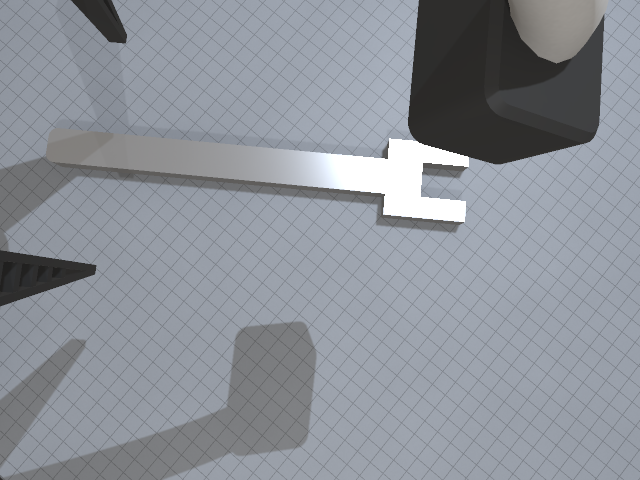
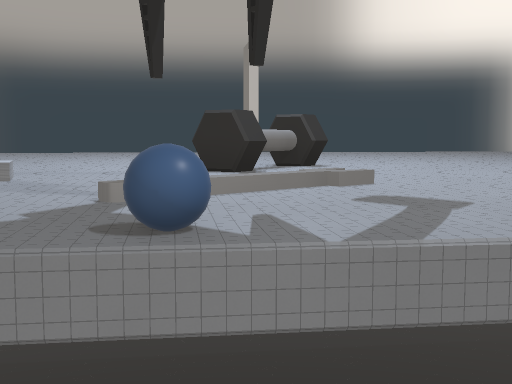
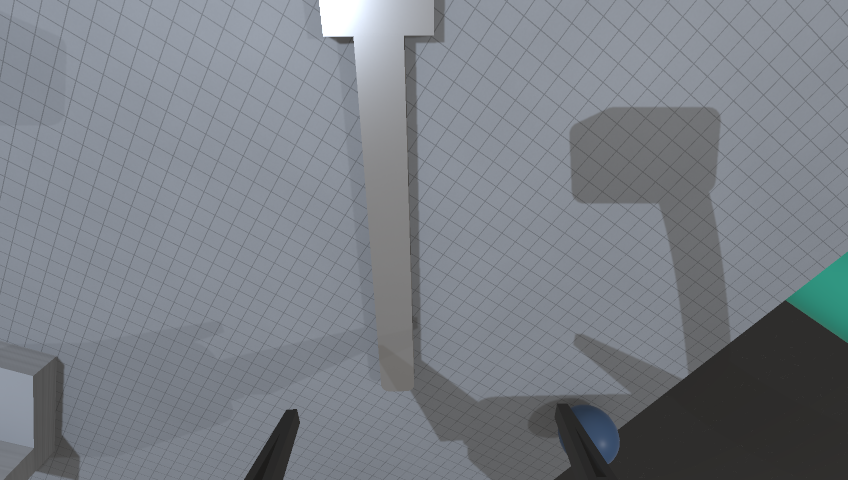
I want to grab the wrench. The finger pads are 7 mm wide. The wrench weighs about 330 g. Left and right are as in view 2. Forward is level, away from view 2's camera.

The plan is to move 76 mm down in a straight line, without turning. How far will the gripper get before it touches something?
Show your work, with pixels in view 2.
Path of the gripper's tip: (201, 72) to (202, 207)
Height above the table: 70 mm to -6 mm
After 70 mm, a finger hits the table at (263, 203).
Answer: About 70 mm
